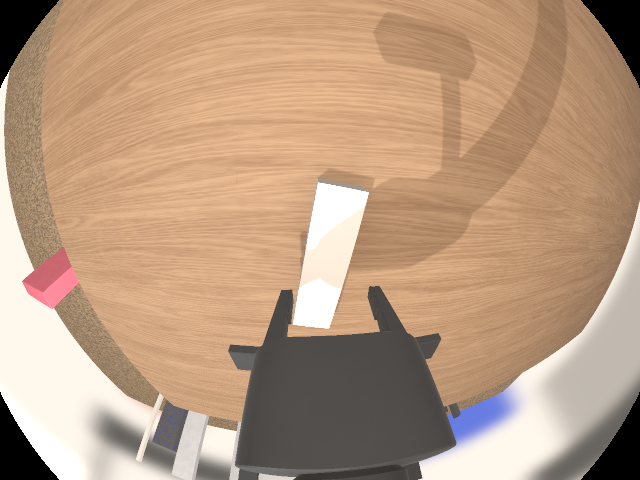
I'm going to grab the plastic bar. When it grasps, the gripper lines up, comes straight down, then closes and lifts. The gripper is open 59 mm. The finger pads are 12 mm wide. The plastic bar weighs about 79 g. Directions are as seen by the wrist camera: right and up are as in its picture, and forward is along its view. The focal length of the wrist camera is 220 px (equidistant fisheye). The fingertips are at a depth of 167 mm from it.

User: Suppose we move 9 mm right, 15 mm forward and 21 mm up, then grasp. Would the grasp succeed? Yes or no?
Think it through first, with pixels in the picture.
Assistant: Open fingertips: (304, 266) and (374, 263)
Their height above the table: 8 mm
Way in: a finger hits the plastic bar at (302, 278).
Answer: No

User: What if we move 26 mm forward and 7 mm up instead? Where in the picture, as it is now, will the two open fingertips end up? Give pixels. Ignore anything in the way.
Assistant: (296, 279) and (362, 277)

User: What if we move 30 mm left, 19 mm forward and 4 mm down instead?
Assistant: (261, 293) and (329, 292)

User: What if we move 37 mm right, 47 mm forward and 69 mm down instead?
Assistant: (335, 345) and (389, 340)

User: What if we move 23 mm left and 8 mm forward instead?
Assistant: (266, 291) and (338, 290)
